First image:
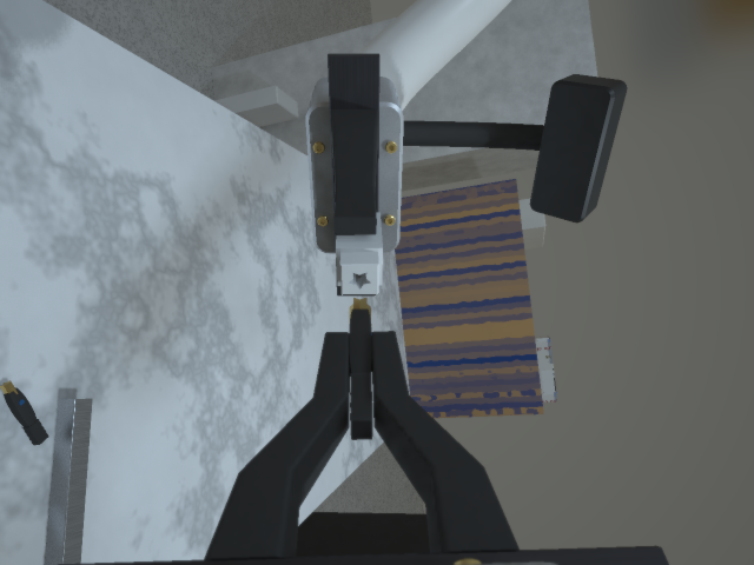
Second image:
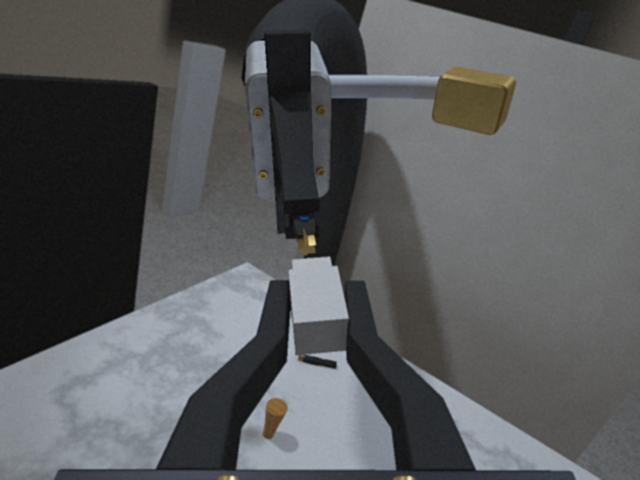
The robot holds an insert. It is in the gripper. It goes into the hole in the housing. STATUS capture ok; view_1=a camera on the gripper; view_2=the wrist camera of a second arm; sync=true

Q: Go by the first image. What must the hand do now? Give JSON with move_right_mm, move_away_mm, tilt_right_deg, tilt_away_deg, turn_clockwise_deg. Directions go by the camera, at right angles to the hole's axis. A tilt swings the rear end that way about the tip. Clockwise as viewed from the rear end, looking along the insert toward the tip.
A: {"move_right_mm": 0.0, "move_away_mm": 0.0, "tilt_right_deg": 0, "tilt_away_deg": 0, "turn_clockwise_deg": 0}

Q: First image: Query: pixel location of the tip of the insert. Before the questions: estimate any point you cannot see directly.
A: (360, 303)

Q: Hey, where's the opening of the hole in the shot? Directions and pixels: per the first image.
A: (359, 280)

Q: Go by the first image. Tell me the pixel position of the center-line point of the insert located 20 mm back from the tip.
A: (360, 352)

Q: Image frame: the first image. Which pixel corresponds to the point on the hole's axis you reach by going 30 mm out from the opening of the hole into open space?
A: (360, 348)

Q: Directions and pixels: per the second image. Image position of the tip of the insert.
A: (307, 249)

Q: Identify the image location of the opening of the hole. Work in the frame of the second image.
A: (311, 270)

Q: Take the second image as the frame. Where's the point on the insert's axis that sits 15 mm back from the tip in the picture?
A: (304, 224)

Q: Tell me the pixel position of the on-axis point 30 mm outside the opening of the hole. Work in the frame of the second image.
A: (303, 218)

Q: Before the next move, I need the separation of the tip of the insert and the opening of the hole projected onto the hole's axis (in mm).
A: 11

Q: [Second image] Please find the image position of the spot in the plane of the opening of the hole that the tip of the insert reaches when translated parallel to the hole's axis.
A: (311, 270)

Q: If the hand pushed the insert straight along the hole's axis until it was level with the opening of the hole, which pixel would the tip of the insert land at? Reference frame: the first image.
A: (359, 280)
